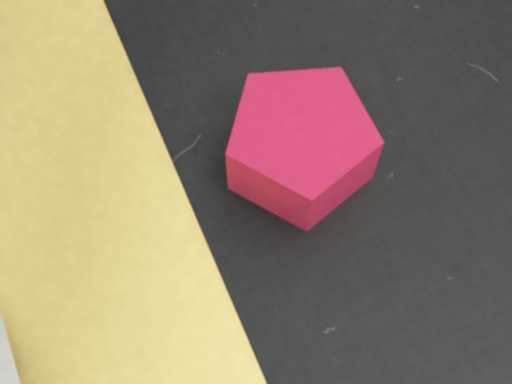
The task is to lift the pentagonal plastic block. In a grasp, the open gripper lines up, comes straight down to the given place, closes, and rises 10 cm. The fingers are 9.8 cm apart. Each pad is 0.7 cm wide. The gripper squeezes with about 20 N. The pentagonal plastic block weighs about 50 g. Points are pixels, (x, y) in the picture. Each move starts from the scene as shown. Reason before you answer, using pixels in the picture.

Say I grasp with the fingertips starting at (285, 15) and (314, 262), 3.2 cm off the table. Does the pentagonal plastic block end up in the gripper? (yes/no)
Way in: clear.
Between the pads: nothing. They close 0.5 cm short of it.
Answer: no

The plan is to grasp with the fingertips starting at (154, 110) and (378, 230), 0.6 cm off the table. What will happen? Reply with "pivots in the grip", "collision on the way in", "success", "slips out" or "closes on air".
Way in: clear.
The fingers overlap it by 2.1 cm from their tips.
Width at the pads: 4.4 cm
Once gripped, the pads press on it about 20° from head-on.
Weight: about 50 g
Center of mass: (299, 144), 1.2 cm horizontally from the middle of where it's gripped
The pads can hold that.
Answer: success
